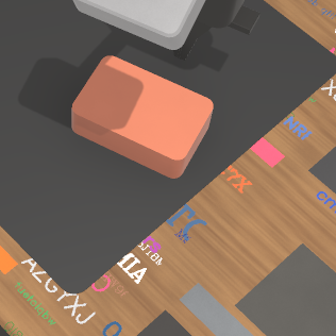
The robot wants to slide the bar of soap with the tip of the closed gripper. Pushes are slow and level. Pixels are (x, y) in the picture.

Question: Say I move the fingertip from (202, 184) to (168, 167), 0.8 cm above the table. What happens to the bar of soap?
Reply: It slides, and turns clockwise by about 10° (seen from above).

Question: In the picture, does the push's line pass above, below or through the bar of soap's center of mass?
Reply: Below it

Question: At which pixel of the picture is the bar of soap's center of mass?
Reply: (141, 116)
